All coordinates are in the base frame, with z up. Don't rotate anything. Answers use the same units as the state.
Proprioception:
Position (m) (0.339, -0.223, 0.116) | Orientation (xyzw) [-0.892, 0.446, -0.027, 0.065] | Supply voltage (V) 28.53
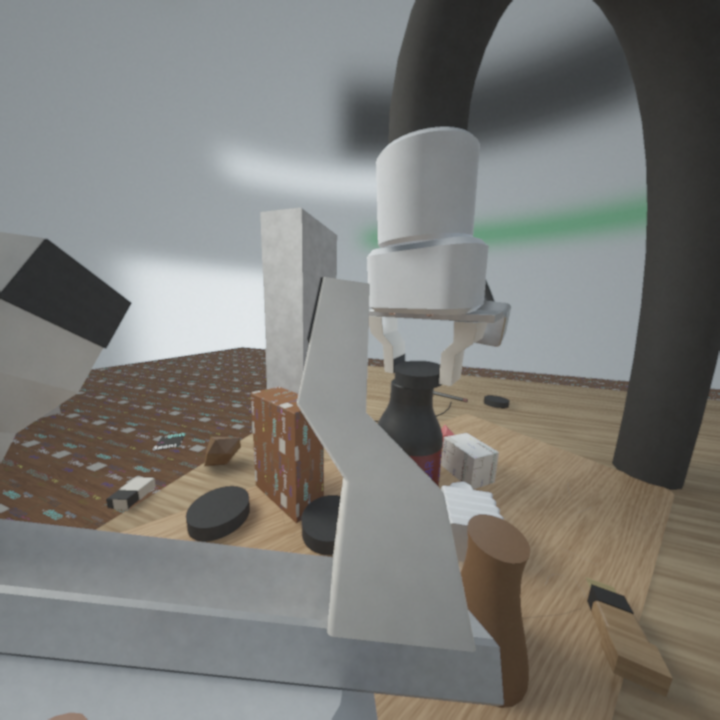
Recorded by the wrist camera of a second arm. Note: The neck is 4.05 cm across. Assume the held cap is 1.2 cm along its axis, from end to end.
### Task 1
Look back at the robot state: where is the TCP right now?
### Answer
(0.339, -0.223, 0.116)
